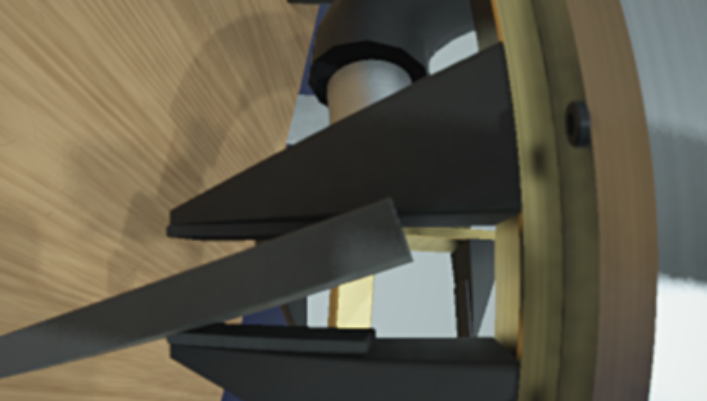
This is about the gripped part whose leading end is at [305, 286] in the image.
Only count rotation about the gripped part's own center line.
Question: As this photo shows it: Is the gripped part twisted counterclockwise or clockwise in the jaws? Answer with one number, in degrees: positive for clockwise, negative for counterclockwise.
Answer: -18
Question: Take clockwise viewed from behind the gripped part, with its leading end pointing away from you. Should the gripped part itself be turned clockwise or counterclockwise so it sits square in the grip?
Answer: clockwise
